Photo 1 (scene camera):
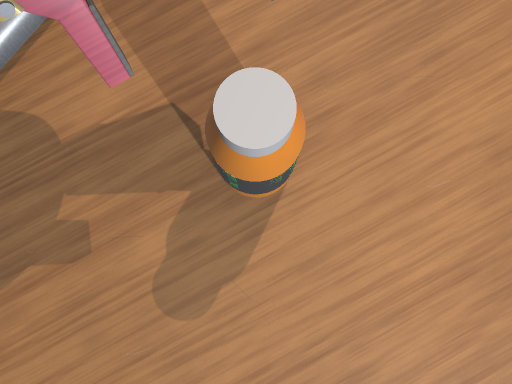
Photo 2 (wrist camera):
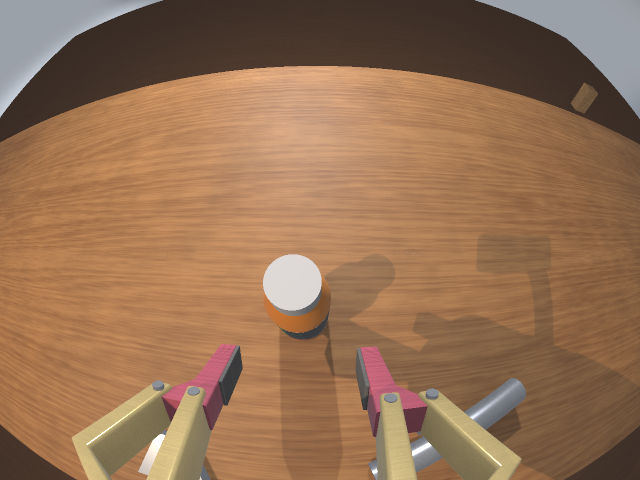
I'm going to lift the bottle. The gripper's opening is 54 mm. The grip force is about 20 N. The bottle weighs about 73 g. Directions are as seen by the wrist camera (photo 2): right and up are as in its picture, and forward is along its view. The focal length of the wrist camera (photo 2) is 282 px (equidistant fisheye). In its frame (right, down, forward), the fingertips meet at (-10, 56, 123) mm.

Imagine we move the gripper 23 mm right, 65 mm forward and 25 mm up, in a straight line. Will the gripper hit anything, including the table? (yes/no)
yes
